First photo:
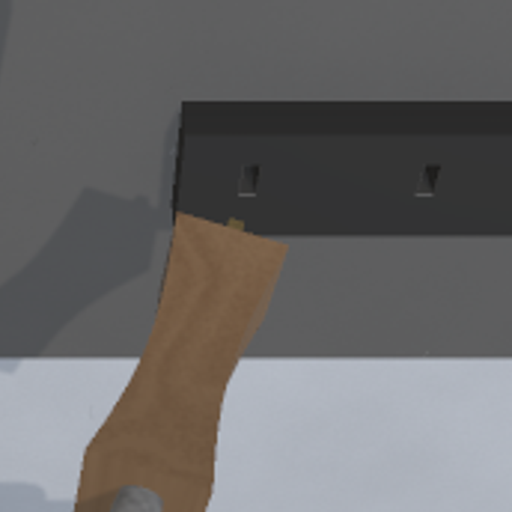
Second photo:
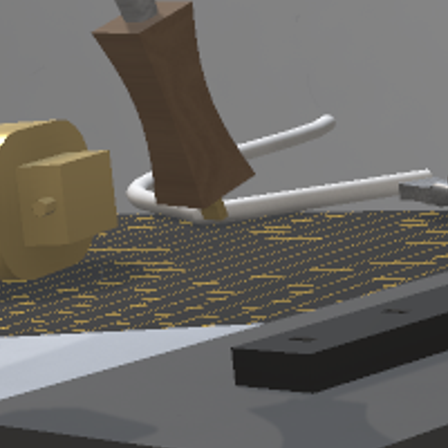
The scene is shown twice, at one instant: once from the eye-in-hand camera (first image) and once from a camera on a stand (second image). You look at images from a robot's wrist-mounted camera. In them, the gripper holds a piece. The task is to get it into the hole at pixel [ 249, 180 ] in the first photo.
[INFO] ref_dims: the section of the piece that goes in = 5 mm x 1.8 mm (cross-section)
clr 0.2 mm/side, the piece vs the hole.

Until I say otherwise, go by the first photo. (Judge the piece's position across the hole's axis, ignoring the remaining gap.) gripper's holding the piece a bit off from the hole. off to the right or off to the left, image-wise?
to the left
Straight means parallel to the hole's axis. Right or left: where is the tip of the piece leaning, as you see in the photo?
right
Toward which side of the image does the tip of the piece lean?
Right
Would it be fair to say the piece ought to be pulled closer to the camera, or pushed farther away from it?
pushed
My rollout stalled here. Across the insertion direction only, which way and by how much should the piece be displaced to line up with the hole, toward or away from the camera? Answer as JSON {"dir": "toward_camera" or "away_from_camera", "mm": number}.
{"dir": "away_from_camera", "mm": 13.1}
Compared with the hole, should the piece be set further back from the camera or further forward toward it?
Further back
